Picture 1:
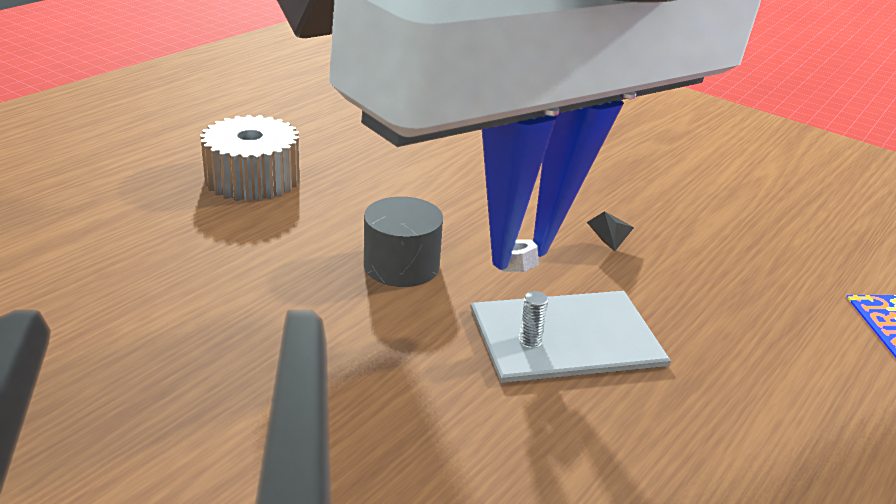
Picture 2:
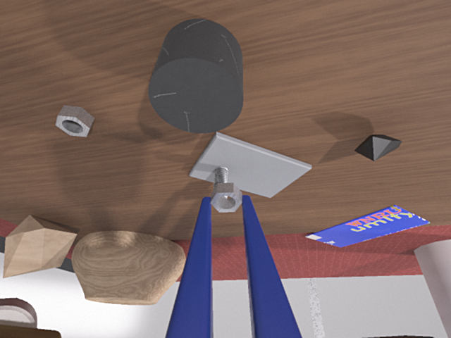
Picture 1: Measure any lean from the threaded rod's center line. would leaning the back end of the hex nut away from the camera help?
no
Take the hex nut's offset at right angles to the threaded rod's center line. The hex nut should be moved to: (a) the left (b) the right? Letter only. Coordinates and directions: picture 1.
b
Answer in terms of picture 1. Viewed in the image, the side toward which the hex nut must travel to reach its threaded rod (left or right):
Right
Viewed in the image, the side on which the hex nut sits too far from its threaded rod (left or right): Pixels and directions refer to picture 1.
Left
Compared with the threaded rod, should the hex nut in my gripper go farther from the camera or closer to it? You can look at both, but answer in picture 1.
It should go closer to the camera.
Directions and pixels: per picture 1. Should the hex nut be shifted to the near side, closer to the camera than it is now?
Yes
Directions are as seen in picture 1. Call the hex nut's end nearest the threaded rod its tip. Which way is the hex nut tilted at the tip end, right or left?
Right
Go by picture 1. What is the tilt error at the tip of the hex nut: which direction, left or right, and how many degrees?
Right, 13°
